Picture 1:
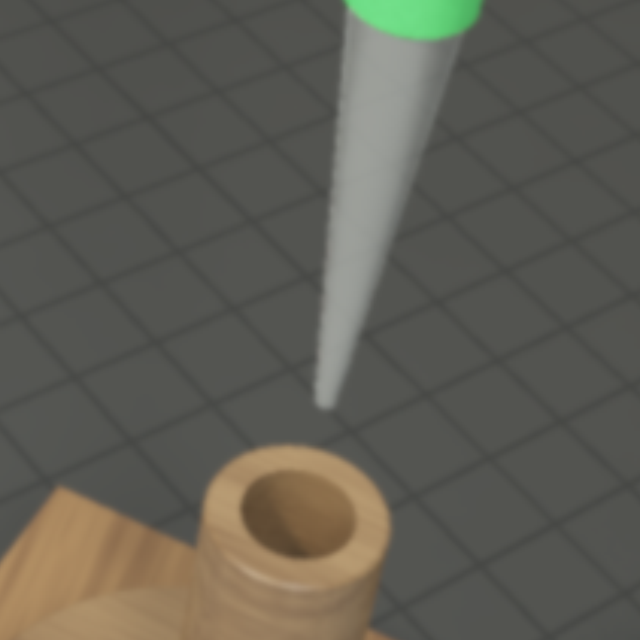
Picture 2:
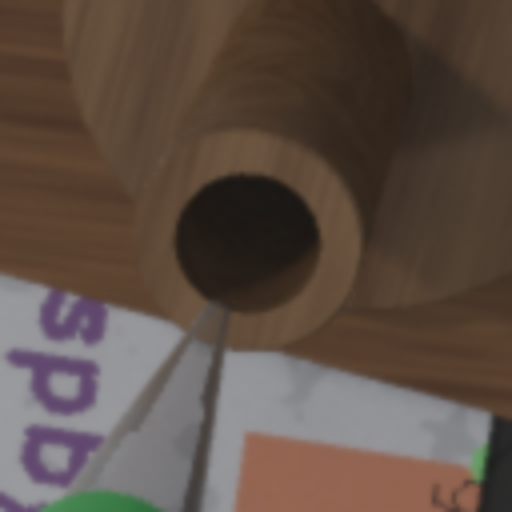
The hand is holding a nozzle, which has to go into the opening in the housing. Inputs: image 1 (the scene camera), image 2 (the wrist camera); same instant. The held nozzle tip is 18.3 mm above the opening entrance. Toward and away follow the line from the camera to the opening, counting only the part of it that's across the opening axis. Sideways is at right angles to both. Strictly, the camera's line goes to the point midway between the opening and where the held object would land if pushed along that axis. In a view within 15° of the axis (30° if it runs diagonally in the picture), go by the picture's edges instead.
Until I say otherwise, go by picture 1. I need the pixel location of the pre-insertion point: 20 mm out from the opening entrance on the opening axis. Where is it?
x=325, y=386
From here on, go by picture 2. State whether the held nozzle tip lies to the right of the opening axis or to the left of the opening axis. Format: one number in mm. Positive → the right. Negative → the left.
-0.2
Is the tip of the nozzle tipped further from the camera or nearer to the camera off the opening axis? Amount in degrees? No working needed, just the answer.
0°
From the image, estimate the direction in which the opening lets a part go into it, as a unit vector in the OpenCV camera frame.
[0.02, -0.20, 0.98]
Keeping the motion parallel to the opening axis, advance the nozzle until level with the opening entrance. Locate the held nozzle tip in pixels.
x=244, y=246
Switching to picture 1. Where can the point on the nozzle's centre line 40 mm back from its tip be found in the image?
x=385, y=114
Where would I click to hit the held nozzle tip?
x=325, y=400
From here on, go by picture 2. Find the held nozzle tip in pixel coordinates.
x=216, y=314
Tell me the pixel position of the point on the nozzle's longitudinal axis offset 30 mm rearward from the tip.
x=161, y=446
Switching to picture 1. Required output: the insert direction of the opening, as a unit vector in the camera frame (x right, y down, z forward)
[-0.16, 0.82, 0.55]
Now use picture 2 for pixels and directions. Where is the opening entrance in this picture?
x=247, y=243
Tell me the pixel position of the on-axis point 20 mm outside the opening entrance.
x=217, y=318
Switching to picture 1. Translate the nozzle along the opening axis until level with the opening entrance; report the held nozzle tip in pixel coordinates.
x=300, y=516
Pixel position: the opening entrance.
x=298, y=513
